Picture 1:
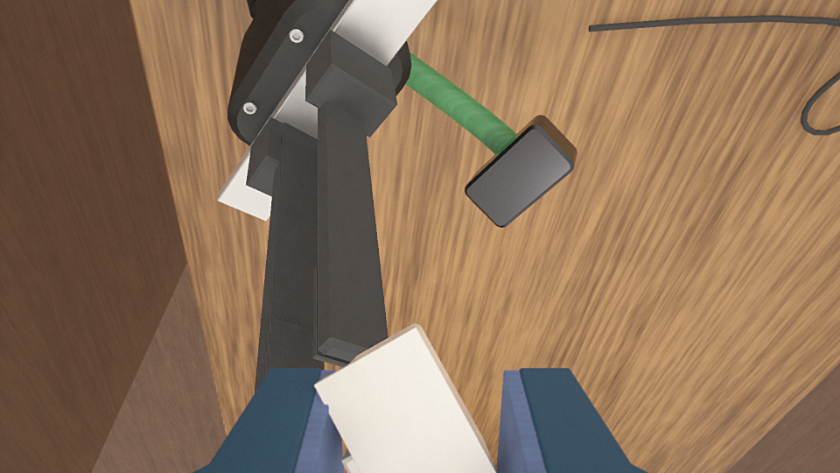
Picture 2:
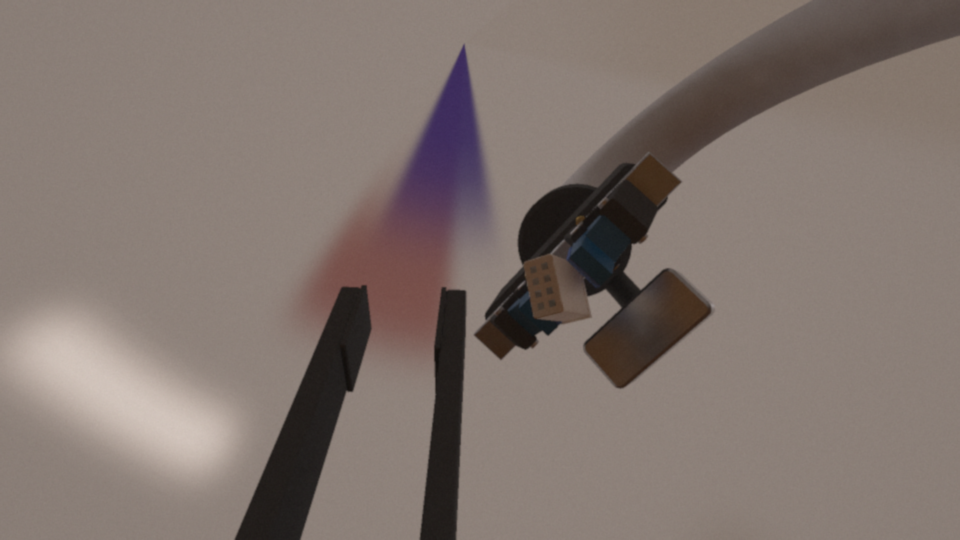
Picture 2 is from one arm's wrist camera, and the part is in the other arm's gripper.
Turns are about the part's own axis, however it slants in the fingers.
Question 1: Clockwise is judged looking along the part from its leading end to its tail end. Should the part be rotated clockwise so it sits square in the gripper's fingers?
No
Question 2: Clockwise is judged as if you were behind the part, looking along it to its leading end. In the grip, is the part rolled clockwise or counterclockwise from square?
Counterclockwise
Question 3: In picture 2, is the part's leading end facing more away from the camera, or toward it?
Toward
